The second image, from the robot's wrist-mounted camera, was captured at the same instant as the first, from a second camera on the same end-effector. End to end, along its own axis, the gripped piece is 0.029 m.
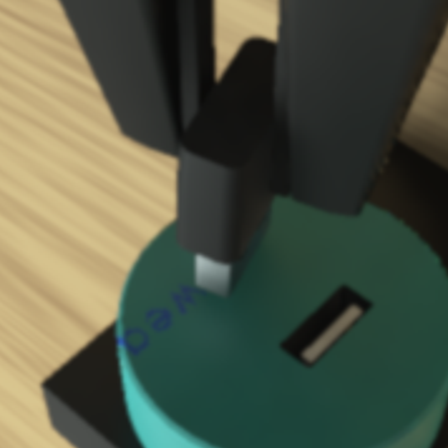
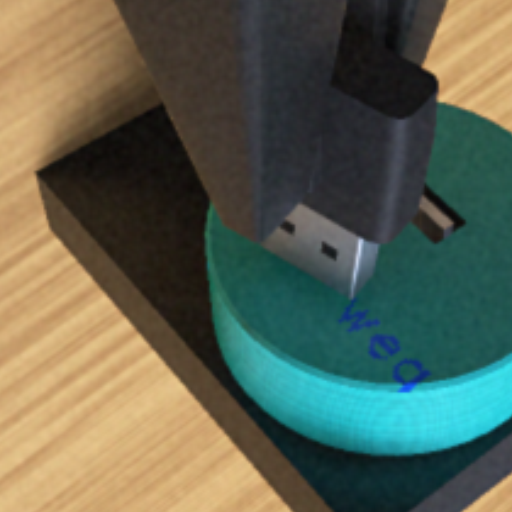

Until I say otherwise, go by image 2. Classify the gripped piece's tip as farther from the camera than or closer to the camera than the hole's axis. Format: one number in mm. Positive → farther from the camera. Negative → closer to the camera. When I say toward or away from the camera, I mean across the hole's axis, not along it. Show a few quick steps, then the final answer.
Image 2: tip at (315, 259), hole at (414, 199)
Image 1: tip at (233, 255), hole at (327, 325)
Let g be the gap along the axis, d the offset away from image 2's camera, and s the offset to the right in image 2
s ≈ -10.4 mm
In image 2 it looks -7.3 mm out along the axis: 0.64 g + 0.77 d + 0.04 s = -7.3
In image 1 it looks -12.3 mm across the axis (right is positive): 0.97 d + 0.24 s = -12.3
Solving: g = 1.4 mm, d = -10.1 mm
=> -10.1
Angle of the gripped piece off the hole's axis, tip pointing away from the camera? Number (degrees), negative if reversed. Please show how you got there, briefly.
Tip at (315, 259)
20 mm back along its center line: (333, 128)
If it were straight, that would be at (315, 132)
The difference has a component of 5.3 px farther from the camera
At about 7.89 px/mm, that's 5.3 / 7.89 = 0.7 mm
Its tail end leans asin(0.7 / 20) = 2° that way, so its tip points closer to the camera
=> -2
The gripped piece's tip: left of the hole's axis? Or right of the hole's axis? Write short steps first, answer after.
Tip at (315, 259), hole at (414, 199)
Gap along the axis ≈ 1.4 mm
Pushed straight in, it lands at (315, 267)
Its miss has a component of 95.2 px left
Scale that way ≈ 9.15 px/mm
Offset = 95.2 / 9.15 = 10.4 mm
=> Left
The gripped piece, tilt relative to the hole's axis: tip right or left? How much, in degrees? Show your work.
Tip at (315, 259)
20 mm back along its center line: (333, 128)
If it were straight, that would be at (315, 132)
The difference has a component of 16.9 px right
At about 10.62 px/mm, that's 16.9 / 10.62 = 1.6 mm
Its tail end leans asin(1.6 / 20) = 5° that way, so its tip points left
=> Left, 5°
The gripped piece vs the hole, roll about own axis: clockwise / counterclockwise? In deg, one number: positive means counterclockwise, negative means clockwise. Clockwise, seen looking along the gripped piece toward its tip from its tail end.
17
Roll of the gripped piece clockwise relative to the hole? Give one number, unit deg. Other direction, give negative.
-17
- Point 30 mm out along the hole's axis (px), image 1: (347, 154)
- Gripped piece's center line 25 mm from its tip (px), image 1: (243, 125)
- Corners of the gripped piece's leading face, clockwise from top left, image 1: (237, 212), (270, 226), (228, 299), (194, 285)
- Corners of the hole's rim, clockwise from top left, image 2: (362, 176), (395, 156), (468, 222), (435, 244)
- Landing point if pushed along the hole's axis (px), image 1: (233, 262)
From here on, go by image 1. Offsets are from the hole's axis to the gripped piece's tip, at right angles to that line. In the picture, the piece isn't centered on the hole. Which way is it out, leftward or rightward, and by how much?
Leftward, 11.7 mm
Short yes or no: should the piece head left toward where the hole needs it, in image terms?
No
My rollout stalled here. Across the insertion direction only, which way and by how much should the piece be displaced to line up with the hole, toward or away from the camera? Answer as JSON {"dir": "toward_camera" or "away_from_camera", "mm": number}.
{"dir": "toward_camera", "mm": 8.6}
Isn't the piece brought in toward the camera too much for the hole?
No
